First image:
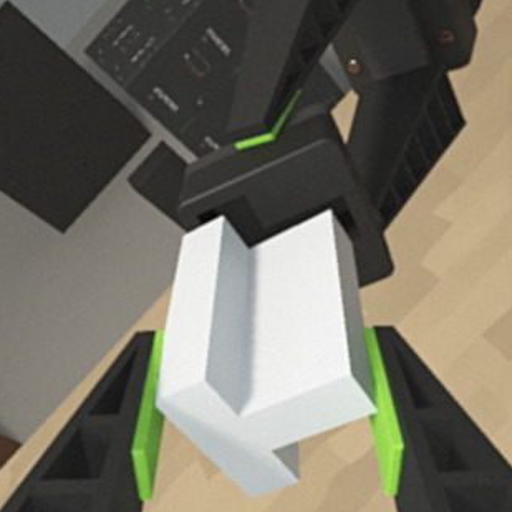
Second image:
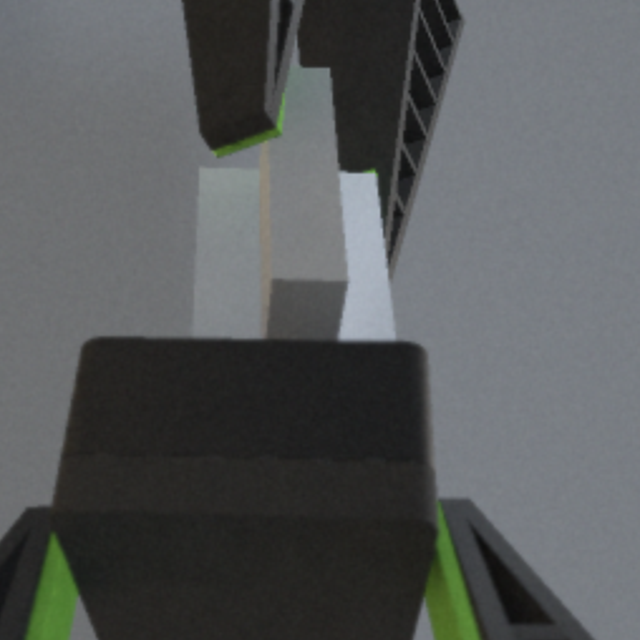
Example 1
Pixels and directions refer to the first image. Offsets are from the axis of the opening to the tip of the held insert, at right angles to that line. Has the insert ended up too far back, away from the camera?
No
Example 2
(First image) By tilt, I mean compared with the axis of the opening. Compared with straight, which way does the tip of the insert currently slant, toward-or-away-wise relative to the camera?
Toward the camera
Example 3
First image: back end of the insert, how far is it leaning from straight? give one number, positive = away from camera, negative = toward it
+4°
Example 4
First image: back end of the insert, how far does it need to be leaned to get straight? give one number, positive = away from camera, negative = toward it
-4°
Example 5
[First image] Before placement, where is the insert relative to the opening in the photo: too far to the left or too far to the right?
It's too far to the left.
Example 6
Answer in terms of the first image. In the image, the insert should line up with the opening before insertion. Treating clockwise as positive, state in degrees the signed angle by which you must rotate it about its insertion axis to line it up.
+5°
